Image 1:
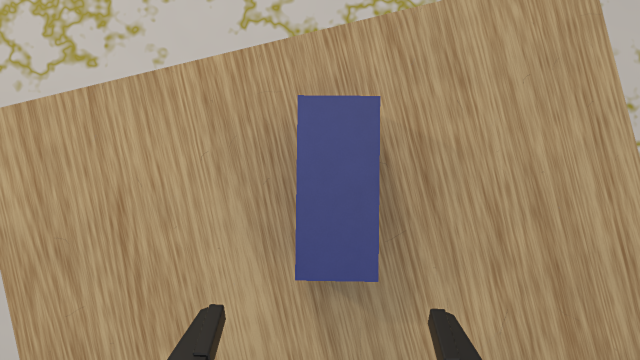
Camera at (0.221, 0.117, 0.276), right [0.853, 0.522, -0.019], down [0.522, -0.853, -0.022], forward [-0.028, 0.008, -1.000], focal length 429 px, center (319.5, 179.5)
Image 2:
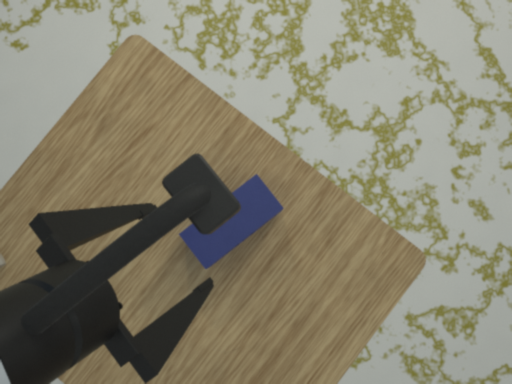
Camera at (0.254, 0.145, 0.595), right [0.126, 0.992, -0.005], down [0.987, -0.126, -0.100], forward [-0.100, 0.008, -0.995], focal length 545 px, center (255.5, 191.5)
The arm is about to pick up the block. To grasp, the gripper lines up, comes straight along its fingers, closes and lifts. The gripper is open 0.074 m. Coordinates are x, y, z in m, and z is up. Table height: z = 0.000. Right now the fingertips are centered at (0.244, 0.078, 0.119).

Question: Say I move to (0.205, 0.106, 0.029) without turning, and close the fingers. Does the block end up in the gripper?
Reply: No

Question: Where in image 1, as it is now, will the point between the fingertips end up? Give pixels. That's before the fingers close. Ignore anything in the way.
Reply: (294, 192)
